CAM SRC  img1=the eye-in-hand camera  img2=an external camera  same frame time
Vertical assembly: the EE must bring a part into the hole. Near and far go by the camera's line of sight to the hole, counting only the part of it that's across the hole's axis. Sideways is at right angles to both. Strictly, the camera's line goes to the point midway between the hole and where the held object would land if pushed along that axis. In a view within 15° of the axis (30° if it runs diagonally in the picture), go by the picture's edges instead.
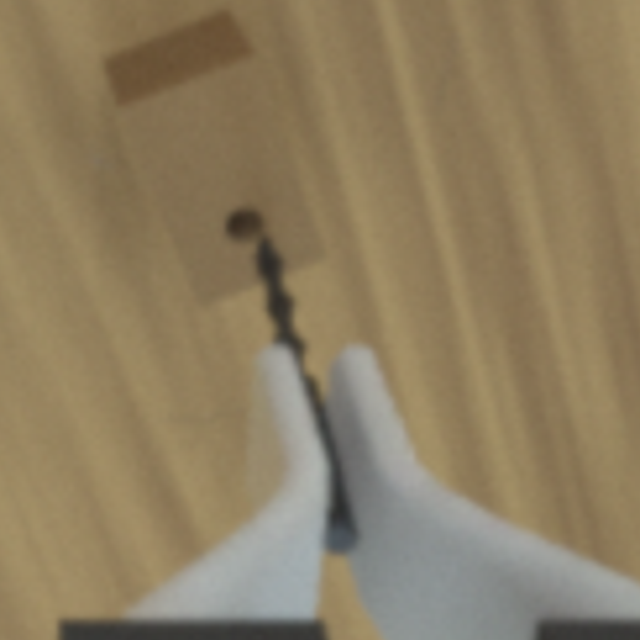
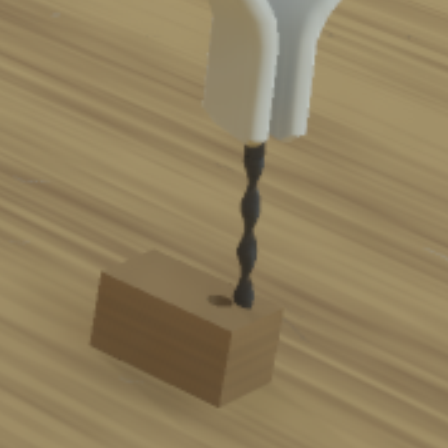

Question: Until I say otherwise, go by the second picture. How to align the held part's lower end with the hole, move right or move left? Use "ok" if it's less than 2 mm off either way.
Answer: left

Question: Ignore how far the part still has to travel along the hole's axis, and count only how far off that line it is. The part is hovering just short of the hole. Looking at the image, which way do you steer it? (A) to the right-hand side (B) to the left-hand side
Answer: B

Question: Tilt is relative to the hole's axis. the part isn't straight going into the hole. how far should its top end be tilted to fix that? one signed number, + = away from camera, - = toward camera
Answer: +3°

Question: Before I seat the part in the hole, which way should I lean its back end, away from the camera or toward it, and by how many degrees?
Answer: Away from the camera, by 3 degrees.

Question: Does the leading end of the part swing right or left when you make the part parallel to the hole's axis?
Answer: left

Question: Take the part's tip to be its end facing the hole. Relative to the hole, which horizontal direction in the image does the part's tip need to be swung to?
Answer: Left
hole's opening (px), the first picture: (244, 225)
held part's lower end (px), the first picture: (267, 247)
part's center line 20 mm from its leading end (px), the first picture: (291, 345)
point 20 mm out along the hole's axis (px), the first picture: (286, 322)
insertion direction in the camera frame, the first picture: [-0.06, -0.43, 0.90]
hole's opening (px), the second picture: (219, 301)
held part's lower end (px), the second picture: (242, 305)
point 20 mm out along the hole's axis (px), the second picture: (238, 190)
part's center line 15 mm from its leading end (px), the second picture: (249, 223)
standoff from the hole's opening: 0.2 mm
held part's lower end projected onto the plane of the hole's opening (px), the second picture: (242, 306)
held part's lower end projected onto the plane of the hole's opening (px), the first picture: (267, 246)

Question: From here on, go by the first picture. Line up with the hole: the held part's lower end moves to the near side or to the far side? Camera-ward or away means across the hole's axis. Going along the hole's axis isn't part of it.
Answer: near side

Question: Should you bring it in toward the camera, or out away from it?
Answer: In toward the camera

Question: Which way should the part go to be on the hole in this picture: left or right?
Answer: left

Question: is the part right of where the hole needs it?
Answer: yes

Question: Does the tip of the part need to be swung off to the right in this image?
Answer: No.

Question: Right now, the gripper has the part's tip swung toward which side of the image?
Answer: Right
